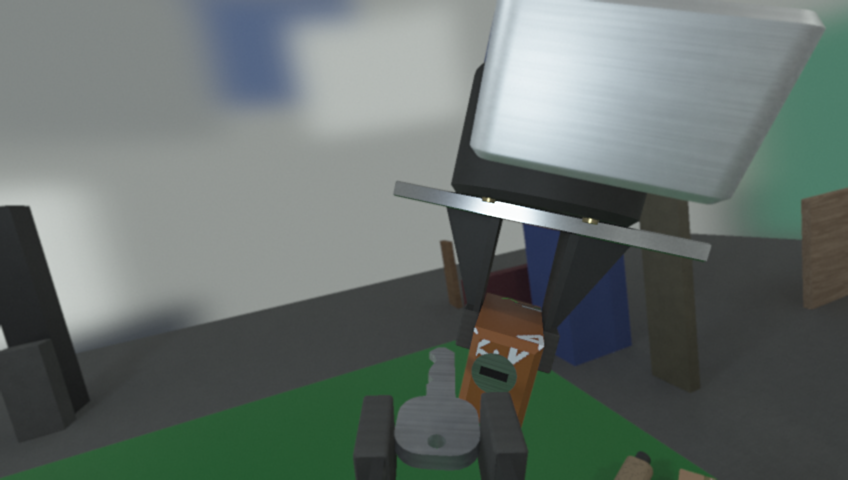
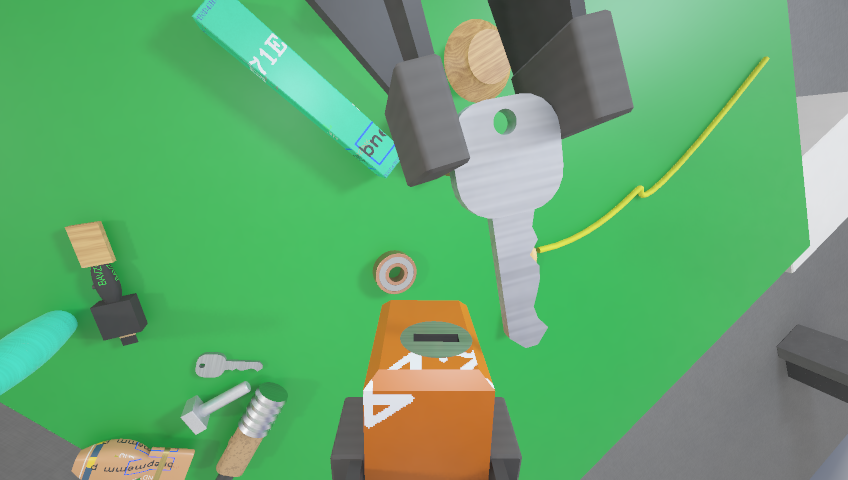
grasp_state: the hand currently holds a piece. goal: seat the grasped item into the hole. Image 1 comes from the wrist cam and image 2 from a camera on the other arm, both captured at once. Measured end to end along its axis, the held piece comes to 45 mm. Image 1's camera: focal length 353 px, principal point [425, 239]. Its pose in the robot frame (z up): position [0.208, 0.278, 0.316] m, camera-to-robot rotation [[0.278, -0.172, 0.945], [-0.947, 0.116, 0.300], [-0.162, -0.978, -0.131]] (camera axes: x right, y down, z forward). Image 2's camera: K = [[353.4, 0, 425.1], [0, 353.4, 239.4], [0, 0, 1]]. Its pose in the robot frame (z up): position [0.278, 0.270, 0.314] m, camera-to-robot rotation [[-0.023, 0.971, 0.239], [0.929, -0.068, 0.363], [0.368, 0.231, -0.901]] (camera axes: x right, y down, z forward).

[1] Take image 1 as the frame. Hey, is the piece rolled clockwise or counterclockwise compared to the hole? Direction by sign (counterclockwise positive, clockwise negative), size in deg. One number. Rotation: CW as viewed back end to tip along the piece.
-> 10
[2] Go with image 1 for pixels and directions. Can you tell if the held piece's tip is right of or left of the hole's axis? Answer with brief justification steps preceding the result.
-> Tip at [441, 351], hole at [493, 374]
Gap along the axis ≈ 0.4 mm
Pushed straight in, it lands at [441, 350]
Its miss has a component of 56.7 px left
Scale that way ≈ 3.14 px/mm
Offset = 56.7 / 3.14 = 18.1 mm
Answer: Left
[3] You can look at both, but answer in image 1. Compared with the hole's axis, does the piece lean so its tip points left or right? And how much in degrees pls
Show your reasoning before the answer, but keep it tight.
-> Tip at [441, 351]
30 mm back along its center line: [438, 412]
If it were straight, that would be at [413, 407]
The difference has a component of 25.2 px right
At about 4.08 px/mm, that's 25.2 / 4.08 = 6.2 mm
Its back end leans asin(6.2 / 30) = 12° that way, so its tip points left
Answer: Left, 12 degrees
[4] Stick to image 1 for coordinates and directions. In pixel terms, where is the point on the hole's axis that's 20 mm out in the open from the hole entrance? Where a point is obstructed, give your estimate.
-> [486, 414]
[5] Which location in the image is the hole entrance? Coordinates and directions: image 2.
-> [436, 337]
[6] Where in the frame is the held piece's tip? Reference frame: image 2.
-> [528, 343]
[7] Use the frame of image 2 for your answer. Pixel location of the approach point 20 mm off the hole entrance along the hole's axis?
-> [439, 240]
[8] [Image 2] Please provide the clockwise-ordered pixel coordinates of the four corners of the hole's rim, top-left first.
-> [413, 333], [457, 334], [459, 342], [413, 341]
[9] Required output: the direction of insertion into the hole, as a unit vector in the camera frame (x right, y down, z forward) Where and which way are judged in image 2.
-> [-0.02, 0.97, 0.24]
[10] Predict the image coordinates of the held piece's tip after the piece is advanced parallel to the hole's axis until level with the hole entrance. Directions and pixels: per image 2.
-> [528, 344]
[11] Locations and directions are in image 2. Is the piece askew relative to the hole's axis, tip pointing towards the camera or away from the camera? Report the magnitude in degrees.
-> Away, 4 degrees
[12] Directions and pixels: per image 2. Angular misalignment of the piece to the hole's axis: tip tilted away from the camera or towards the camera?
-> Away
